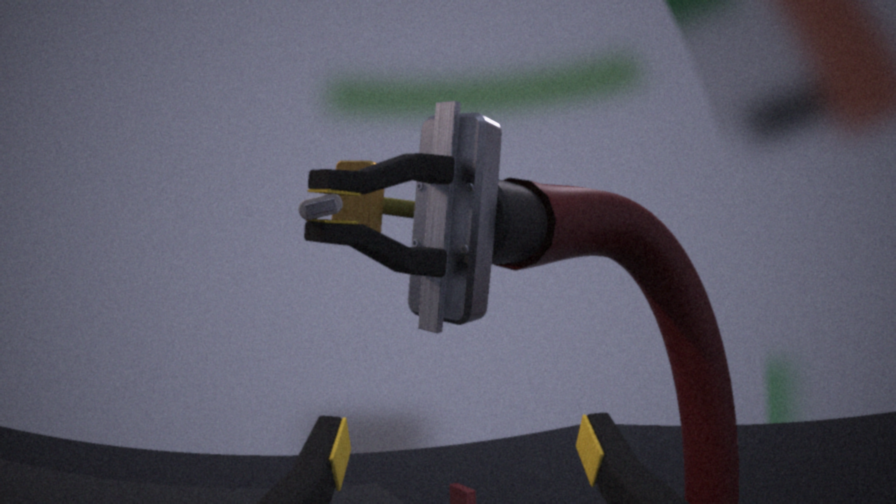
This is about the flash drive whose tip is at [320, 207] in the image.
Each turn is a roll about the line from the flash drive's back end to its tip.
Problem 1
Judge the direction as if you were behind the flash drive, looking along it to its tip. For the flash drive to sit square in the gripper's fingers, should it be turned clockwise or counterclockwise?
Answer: Counterclockwise
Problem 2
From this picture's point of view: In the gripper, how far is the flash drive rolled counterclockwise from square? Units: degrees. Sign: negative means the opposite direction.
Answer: 17
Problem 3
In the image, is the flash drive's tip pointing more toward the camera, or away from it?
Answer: Toward
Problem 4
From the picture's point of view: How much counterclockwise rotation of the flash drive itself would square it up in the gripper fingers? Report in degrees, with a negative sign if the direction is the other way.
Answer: -17
